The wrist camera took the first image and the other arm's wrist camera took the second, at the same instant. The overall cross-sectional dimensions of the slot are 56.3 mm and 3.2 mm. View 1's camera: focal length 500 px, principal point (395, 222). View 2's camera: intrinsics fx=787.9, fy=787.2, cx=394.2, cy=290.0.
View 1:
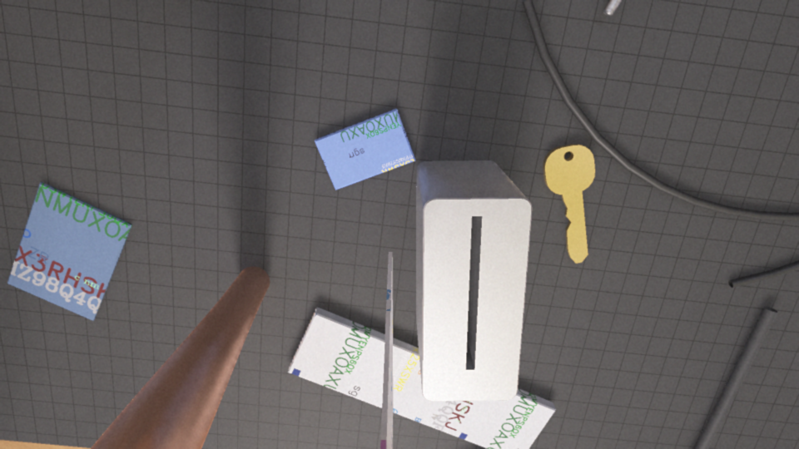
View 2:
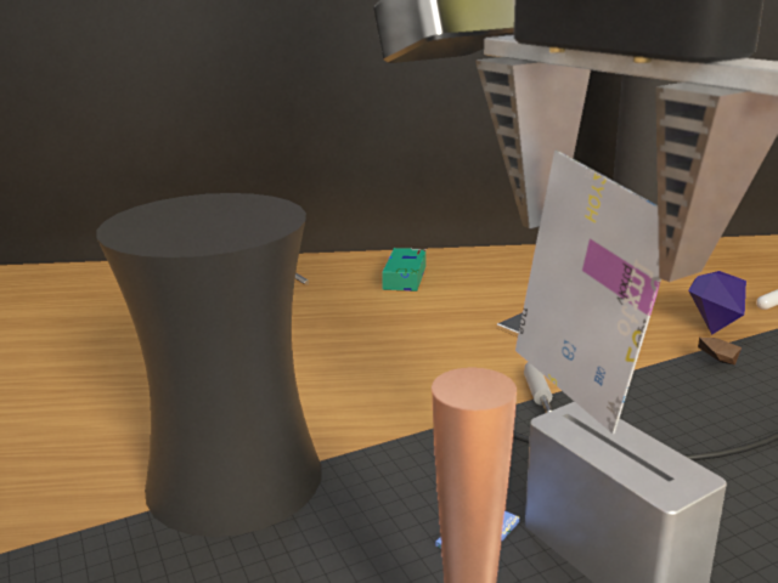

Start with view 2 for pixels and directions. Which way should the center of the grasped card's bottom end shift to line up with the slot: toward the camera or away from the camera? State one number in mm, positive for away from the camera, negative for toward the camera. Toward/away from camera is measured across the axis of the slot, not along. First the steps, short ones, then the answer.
View 2: leading end at (561, 389), slot at (614, 445)
View 1: leading end at (391, 336), slot at (473, 297)
Let g be the gap along the axis, d the offset away from view 2's camera, and s the offset to the right in view 2
s ≈ -21.8 mm
In view 2 it looks 17.5 mm out along the axis: 0.84 g + 0.55 d + 0.02 s = 17.5
In view 1 it looks -23.8 mm across the axis (right is positive): 0.91 d + 0.4 s = -23.8
Solving: g = 32.2 mm, d = -16.6 mm
Answer: 16.6

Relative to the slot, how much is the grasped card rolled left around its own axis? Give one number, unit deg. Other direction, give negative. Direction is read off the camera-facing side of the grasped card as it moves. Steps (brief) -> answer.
Across its leading end, its midline runs from (518, 352) to (610, 431)
Matched to the slot, that would run from (517, 352) to (611, 431)
So it's rolled about 1° left
Answer: 1

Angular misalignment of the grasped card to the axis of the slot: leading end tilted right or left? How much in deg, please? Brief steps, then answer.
Leading end at (561, 389)
50 mm back along its center line: (589, 277)
If it were straight, that would be at (570, 266)
The difference has a component of 20.2 px right
At about 2.96 px/mm, that's 20.2 / 2.96 = 6.8 mm
Its back end leans asin(6.8 / 50) = 8° that way, so its leading end points left
Answer: 8° left

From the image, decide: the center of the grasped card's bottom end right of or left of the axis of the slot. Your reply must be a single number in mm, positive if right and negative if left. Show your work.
Leading end at (561, 389), slot at (614, 445)
Gap along the axis ≈ 32.1 mm
Pushed straight in, it lands at (556, 460)
Its miss has a component of 56.7 px left
Scale that way ≈ 2.6 px/mm
Offset = 56.7 / 2.6 = 21.8 mm
Answer: -21.8

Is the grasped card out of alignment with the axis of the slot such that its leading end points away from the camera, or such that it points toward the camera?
away

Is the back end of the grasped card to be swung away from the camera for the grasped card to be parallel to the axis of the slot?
yes

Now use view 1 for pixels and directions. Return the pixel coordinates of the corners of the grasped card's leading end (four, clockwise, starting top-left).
(388, 256), (392, 256), (393, 402), (390, 402)

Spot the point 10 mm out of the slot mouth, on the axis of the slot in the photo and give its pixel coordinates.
(478, 312)

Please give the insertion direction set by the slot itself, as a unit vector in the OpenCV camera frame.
[0.00, -0.33, 0.95]

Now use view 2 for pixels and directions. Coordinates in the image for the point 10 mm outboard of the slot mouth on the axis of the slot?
(617, 424)

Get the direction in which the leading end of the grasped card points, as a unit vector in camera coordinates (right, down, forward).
[-0.07, 0.84, 0.54]

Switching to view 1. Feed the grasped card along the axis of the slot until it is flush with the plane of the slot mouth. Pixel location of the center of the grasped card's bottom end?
(392, 283)
